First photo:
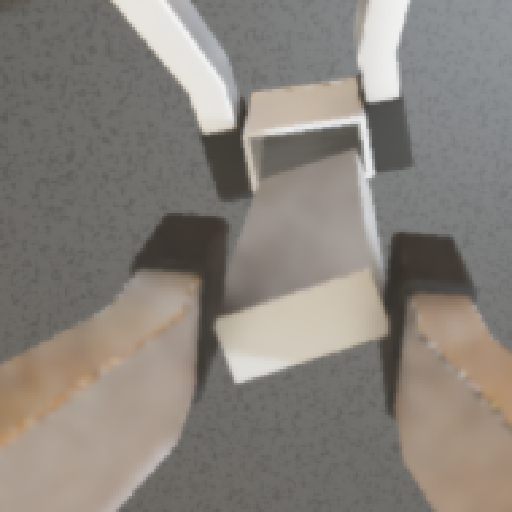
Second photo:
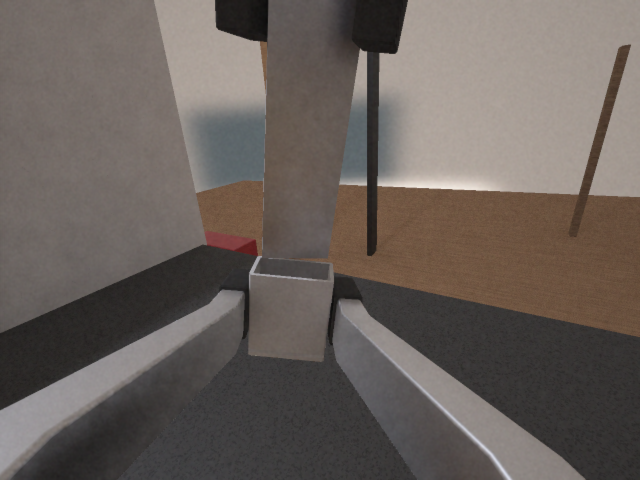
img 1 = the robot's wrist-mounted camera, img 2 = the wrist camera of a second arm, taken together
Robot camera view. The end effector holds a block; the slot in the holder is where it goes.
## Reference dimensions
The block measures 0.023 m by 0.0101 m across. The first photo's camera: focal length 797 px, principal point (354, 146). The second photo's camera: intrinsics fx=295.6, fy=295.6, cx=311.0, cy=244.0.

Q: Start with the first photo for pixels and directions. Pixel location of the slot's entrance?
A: (308, 155)

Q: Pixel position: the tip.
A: (314, 184)

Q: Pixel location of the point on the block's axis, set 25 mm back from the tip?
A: (311, 219)

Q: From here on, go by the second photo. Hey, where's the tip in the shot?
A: (294, 251)

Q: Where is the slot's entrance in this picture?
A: (293, 268)

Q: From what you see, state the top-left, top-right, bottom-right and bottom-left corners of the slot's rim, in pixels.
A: (260, 257), (329, 264), (330, 280), (253, 273)

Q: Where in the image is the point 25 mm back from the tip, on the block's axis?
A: (300, 184)

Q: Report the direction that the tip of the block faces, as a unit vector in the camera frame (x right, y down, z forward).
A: [-0.10, 0.87, 0.48]

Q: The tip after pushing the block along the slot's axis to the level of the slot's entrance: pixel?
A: (293, 261)

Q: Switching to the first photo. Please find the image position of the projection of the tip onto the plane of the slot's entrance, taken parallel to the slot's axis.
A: (314, 177)

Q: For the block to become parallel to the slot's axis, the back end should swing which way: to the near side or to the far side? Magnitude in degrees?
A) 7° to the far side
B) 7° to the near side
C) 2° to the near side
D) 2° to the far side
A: A

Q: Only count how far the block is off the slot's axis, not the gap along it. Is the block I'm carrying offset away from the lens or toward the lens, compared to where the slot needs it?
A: It's offset away from the lens.

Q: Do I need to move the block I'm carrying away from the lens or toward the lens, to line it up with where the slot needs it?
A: I need to move it toward the lens.

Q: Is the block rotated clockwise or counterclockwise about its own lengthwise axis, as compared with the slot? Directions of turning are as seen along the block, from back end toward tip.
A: counterclockwise

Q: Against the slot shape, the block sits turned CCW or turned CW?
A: CCW

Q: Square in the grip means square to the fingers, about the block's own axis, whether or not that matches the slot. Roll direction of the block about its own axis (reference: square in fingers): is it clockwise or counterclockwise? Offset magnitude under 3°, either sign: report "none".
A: counterclockwise
